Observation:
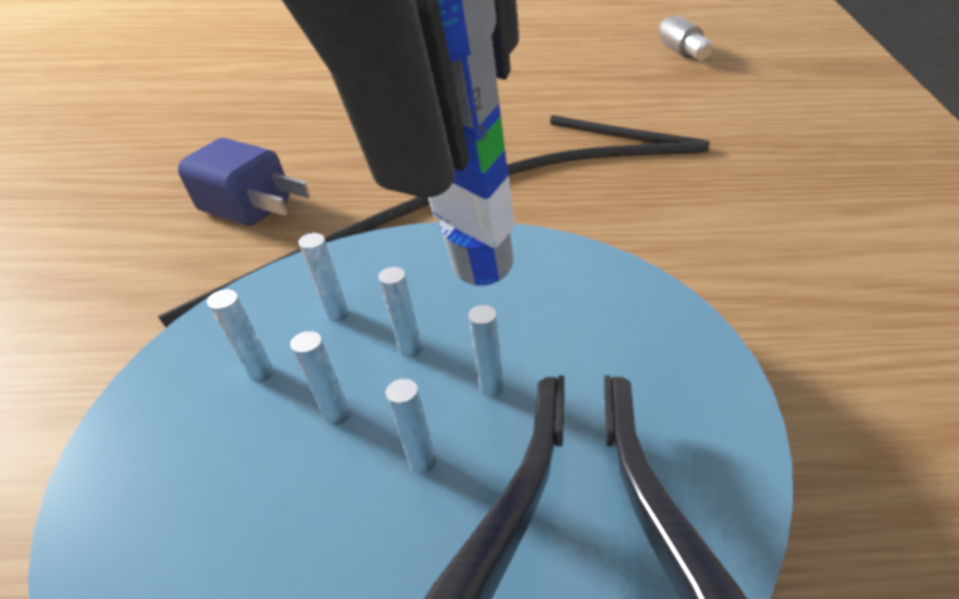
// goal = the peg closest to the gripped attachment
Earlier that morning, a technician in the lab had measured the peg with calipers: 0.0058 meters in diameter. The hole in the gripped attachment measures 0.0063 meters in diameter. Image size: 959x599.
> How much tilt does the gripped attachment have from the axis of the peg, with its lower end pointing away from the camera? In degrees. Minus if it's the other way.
+18

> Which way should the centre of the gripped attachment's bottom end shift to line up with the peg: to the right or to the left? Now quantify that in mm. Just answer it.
Left, 1.5 mm

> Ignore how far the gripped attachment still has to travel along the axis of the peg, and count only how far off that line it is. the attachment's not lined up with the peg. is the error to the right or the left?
to the right

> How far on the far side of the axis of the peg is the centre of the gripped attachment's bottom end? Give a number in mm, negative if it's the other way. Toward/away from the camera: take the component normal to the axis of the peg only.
-0.5

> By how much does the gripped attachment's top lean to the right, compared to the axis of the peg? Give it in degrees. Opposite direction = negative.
-3

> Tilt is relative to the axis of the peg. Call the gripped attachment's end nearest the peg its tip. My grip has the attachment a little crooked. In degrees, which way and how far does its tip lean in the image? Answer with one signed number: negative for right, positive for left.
-3°
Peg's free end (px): (482, 314)
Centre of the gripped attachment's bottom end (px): (482, 260)
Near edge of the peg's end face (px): (483, 323)
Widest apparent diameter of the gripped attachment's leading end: 62 px
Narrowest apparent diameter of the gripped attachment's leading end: 51 px
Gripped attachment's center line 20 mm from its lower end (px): (467, 189)
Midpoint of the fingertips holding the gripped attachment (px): (452, 112)
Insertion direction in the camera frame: [-0.01, 0.67, 0.74]
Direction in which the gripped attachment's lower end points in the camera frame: [-0.01, 0.41, 0.91]
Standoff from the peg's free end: 13.9 mm
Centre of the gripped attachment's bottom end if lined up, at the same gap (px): (475, 260)
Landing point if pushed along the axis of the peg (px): (489, 314)
